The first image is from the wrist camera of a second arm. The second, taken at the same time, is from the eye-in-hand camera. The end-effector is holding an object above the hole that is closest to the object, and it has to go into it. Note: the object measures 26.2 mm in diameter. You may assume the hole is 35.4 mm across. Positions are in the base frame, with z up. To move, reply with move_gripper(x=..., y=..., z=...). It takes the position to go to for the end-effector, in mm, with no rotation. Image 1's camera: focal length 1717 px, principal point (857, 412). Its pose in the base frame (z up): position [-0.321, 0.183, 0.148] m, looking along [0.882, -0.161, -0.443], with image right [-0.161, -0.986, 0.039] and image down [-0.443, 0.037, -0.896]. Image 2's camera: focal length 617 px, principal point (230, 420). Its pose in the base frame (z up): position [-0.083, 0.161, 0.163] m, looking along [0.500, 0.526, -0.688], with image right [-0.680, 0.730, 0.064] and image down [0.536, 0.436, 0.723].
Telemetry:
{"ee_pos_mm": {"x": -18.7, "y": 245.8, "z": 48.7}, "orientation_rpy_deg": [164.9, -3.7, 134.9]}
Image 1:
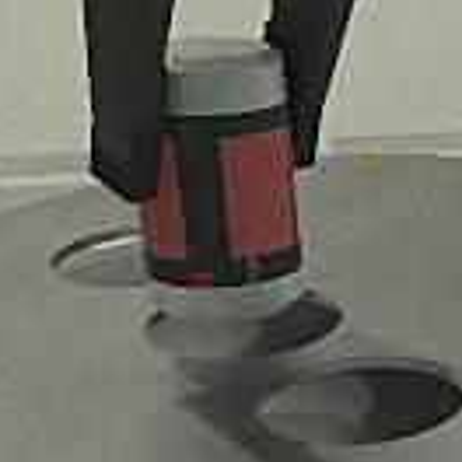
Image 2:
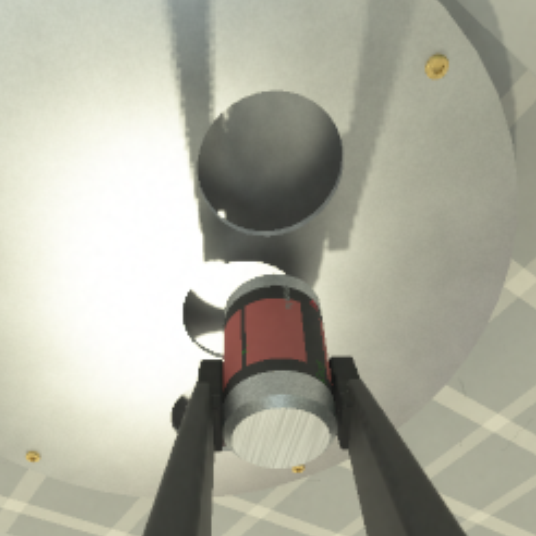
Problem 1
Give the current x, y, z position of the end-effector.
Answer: {"x": -18.7, "y": 245.8, "z": 48.7}
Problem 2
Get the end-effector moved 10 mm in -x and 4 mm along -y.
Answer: move_gripper(x=-28.7, y=241.8, z=48.7)
